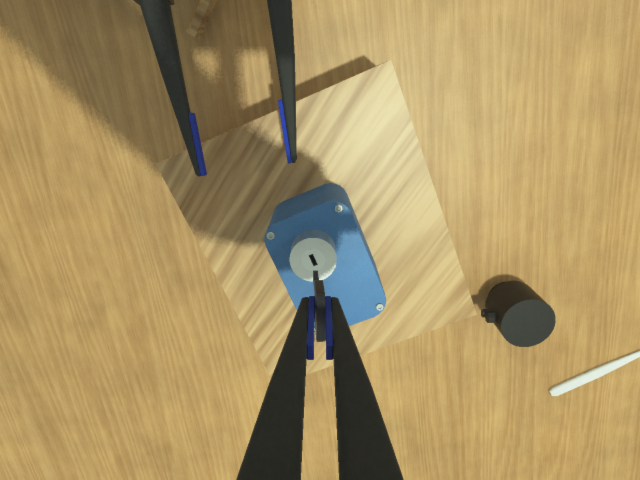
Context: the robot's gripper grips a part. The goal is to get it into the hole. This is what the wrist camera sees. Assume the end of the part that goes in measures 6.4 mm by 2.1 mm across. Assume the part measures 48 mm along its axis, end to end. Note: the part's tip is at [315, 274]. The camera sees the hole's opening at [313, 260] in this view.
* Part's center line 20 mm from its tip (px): [317, 291]
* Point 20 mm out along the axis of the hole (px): [312, 275]
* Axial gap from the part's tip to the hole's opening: 24.0 mm
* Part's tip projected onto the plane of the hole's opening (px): [315, 256]
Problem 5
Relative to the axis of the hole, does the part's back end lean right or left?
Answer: Right
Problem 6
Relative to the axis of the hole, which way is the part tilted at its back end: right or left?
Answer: Right
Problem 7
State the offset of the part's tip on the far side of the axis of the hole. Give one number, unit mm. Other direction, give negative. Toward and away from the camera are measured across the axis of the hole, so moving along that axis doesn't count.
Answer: -2.3
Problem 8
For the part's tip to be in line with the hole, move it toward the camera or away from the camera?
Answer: Away
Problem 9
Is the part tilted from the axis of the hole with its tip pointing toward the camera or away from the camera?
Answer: Away
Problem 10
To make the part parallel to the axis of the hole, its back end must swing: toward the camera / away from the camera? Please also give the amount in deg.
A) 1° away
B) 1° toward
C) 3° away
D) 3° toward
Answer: C
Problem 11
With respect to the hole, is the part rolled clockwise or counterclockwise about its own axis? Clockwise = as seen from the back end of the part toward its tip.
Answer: Clockwise
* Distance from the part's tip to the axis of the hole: 2.6 mm
